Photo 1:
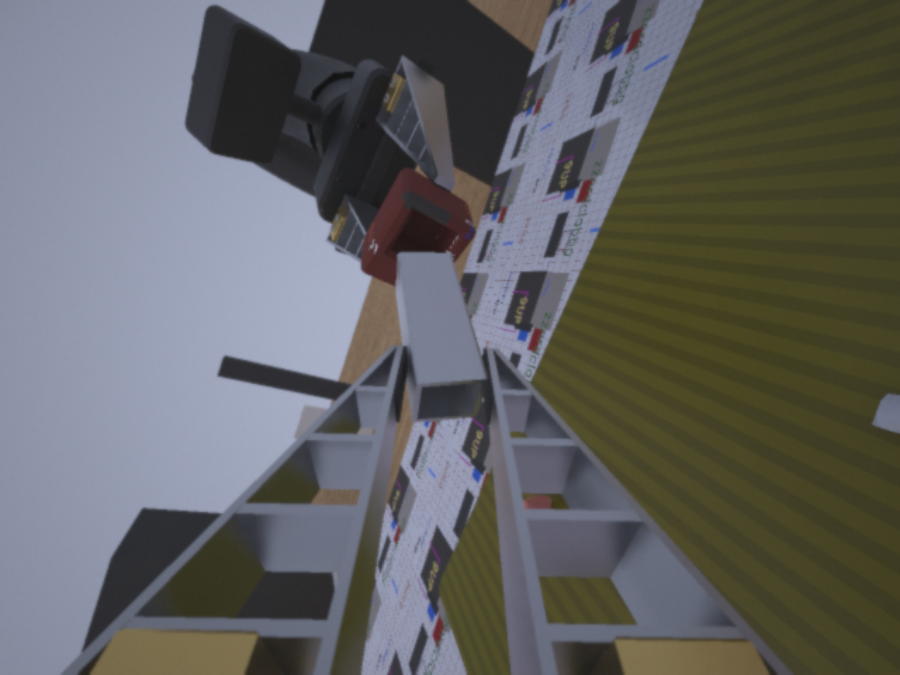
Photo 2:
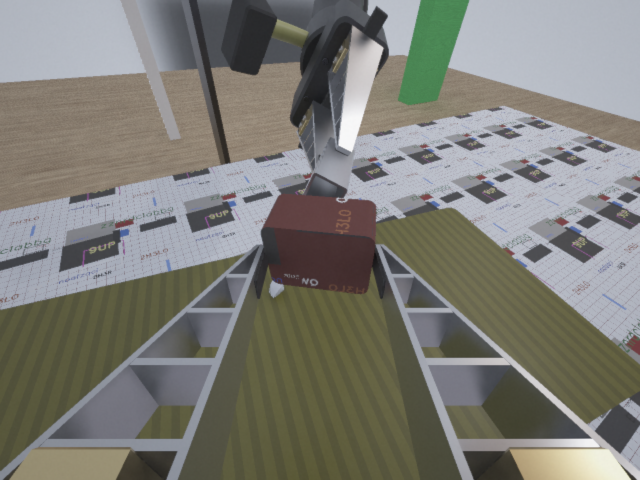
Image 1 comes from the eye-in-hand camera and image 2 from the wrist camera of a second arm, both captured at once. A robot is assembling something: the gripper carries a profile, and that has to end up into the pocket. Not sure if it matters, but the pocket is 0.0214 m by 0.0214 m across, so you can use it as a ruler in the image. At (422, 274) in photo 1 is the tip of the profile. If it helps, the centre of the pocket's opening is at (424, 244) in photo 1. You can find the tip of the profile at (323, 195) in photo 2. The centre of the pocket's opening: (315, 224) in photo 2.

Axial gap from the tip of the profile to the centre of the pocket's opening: 22.1 mm

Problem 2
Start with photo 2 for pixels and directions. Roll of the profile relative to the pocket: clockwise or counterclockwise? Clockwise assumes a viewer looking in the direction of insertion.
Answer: Counterclockwise
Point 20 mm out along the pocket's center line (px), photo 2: (322, 200)
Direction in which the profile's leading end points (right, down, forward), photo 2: [-0.17, 0.62, -0.77]
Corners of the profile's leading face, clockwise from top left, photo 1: (397, 252), (452, 252), (445, 294), (395, 294)

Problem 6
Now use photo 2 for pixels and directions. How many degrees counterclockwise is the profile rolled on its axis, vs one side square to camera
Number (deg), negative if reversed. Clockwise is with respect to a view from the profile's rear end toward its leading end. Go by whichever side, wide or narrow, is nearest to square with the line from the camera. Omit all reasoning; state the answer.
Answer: 10
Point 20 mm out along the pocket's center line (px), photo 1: (427, 272)

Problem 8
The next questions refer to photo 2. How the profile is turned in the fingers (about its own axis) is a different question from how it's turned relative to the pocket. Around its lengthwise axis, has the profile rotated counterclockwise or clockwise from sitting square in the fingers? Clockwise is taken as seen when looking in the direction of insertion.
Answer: Clockwise
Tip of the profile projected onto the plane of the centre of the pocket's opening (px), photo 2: (315, 222)
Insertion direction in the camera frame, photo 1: [-0.10, -0.72, 0.69]
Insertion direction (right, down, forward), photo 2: [-0.17, 0.69, -0.71]

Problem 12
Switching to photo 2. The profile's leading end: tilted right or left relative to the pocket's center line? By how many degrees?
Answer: Left, 1 degree

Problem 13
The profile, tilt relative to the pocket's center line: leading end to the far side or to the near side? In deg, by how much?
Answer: Near side, 5 degrees

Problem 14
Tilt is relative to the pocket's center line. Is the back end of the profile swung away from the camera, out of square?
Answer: Yes

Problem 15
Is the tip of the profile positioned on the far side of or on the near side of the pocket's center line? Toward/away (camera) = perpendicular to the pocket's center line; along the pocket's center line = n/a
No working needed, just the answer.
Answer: Near side
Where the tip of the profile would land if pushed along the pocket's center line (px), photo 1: (420, 243)

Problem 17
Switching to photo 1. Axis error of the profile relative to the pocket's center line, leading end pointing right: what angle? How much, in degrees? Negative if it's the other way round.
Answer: -4
